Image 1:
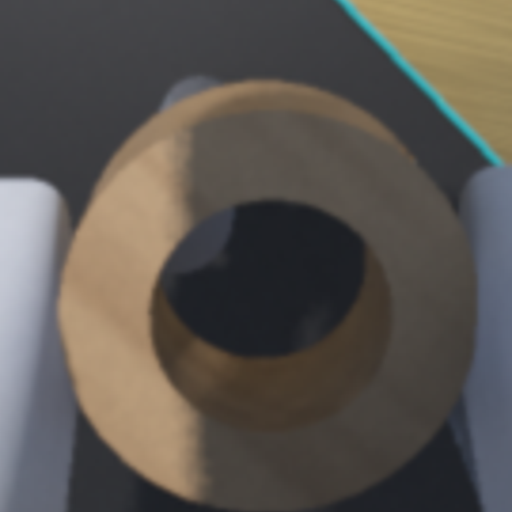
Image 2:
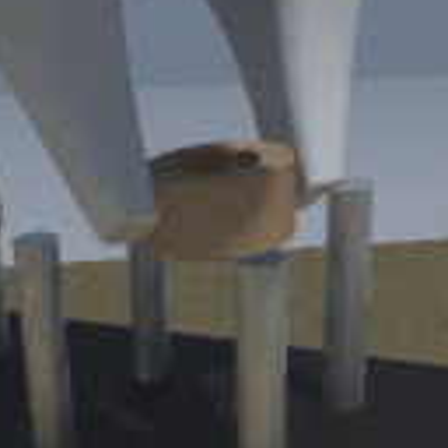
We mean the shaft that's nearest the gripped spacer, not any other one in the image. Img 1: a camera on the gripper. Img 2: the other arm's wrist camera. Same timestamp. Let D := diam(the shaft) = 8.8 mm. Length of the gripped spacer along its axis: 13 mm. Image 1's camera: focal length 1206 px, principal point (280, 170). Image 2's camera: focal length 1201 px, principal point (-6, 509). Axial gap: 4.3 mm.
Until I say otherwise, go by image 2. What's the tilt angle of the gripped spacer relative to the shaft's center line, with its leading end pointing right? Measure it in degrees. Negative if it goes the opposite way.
2
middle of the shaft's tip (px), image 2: (261, 258)
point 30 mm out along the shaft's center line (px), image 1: (131, 362)
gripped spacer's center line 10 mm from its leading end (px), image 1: (269, 304)
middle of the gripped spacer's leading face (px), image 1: (262, 260)
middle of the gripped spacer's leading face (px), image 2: (219, 236)
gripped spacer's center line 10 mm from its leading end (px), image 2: (216, 178)
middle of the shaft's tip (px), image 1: (172, 216)
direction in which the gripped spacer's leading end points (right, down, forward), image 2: [0.15, 0.86, 0.49]

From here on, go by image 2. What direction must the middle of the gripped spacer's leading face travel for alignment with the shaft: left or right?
right

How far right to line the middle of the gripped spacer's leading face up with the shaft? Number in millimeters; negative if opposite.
6.9
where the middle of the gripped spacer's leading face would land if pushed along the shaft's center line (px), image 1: (262, 244)

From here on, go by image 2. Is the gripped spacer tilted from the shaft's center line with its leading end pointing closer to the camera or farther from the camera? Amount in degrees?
farther, 1°
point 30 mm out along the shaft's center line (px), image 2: (260, 75)
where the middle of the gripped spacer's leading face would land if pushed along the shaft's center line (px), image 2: (220, 261)
